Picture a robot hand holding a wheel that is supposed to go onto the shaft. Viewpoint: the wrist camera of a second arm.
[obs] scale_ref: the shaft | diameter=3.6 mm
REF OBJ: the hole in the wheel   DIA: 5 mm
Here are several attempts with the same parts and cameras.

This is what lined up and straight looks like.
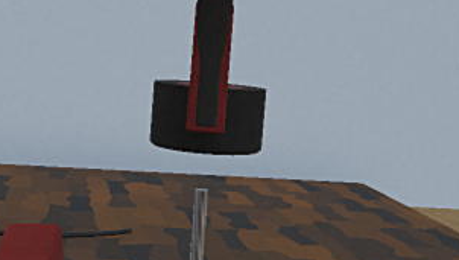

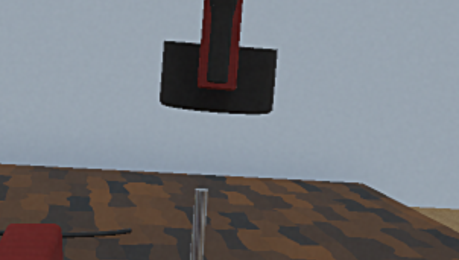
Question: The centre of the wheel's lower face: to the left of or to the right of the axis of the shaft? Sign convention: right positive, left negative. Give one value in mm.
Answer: 2.0

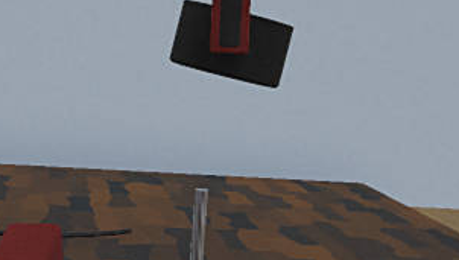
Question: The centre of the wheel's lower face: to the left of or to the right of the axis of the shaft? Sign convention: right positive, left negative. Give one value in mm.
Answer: 3.4

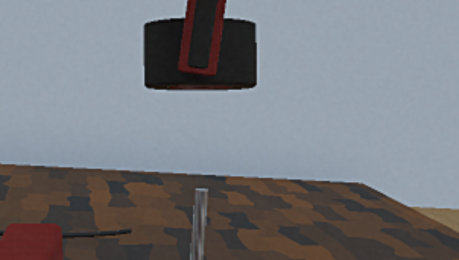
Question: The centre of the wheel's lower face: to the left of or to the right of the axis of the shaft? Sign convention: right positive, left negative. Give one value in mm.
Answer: -2.7

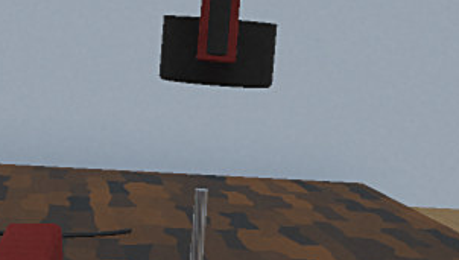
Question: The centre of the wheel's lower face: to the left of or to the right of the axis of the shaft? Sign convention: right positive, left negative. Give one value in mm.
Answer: 1.4

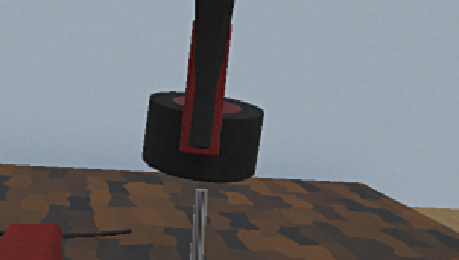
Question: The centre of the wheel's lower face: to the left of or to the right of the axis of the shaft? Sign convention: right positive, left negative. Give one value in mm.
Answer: -1.5

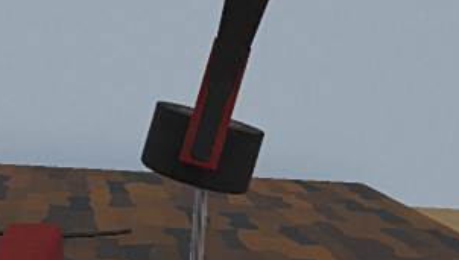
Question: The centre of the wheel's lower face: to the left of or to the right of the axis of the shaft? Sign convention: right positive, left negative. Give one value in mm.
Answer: -2.6

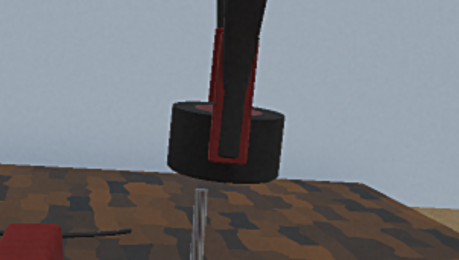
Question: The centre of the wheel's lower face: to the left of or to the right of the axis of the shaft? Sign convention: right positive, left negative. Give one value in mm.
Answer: 5.2
